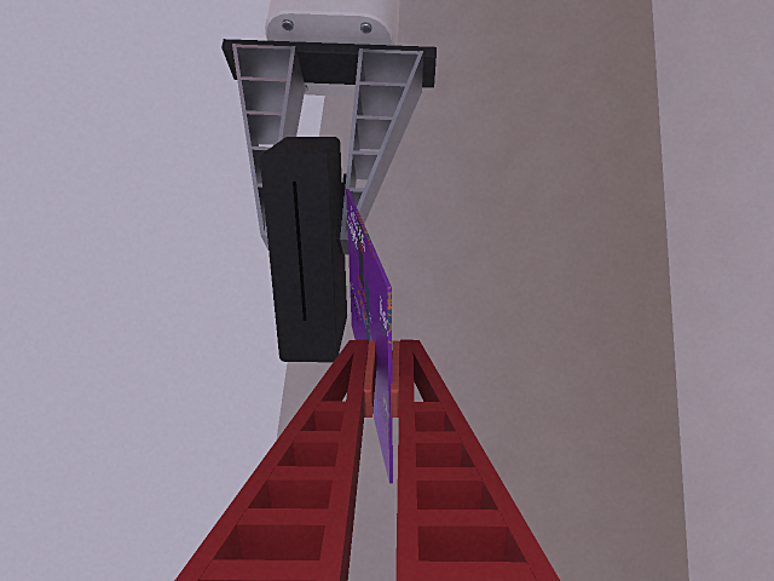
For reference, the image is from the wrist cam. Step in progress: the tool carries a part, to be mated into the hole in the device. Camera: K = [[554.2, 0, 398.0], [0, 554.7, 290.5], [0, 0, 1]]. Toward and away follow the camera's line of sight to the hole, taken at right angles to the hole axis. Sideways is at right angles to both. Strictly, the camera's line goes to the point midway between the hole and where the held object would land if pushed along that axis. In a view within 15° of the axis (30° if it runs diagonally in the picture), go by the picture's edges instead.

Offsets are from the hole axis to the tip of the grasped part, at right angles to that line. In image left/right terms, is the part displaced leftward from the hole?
No
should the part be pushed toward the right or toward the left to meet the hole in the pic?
toward the left
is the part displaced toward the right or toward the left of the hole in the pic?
toward the right
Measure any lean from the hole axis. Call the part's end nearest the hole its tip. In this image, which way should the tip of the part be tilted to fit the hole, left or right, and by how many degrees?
Right, 11 degrees
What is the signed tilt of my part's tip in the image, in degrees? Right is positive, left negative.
-11°
